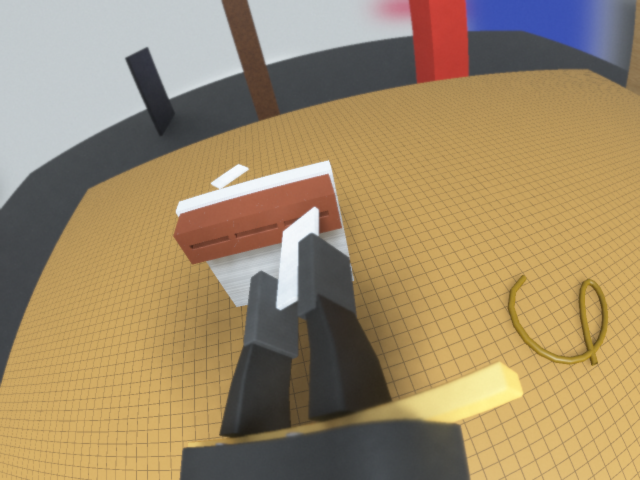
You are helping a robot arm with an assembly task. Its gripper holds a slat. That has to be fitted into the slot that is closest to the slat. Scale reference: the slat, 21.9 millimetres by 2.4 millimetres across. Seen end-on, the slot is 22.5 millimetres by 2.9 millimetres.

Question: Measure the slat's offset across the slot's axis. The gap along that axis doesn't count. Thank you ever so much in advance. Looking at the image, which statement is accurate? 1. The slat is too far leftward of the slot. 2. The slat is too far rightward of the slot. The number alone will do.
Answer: 1
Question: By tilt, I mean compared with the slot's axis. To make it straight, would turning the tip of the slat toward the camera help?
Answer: No
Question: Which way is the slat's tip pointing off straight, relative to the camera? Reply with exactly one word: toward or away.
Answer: toward
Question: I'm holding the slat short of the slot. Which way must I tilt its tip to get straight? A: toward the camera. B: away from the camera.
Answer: B
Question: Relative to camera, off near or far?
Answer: Near
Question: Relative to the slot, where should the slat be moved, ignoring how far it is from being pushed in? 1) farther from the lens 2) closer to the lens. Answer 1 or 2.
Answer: 1
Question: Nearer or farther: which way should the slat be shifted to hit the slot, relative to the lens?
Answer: Farther
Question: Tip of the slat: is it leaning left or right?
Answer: Right.
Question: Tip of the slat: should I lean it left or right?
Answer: Left.
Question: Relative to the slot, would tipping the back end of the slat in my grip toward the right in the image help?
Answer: Yes
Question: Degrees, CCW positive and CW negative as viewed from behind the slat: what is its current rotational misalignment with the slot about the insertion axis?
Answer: 34°
